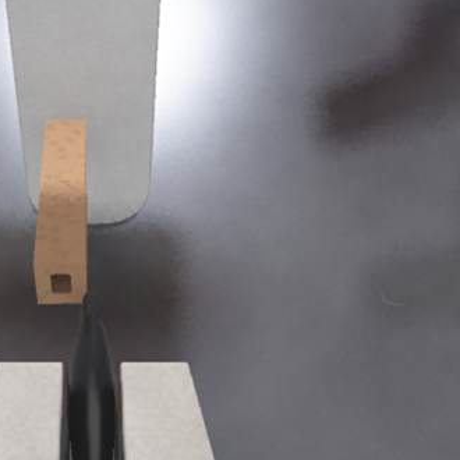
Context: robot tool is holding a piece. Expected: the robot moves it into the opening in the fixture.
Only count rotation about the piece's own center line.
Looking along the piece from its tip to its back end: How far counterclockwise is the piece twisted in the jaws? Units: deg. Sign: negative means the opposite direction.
+9
